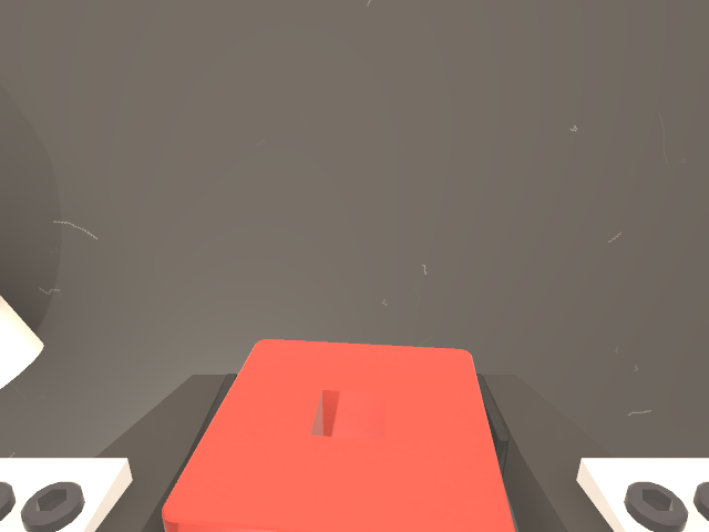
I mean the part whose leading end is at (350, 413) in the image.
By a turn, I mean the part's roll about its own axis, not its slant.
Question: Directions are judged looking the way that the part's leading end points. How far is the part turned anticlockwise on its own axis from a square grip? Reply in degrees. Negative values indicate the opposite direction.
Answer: +6
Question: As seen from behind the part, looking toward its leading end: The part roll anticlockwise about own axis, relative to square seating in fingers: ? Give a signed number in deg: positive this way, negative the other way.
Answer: +6
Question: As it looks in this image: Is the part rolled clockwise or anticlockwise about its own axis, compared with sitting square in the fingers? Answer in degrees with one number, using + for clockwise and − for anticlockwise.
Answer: +6
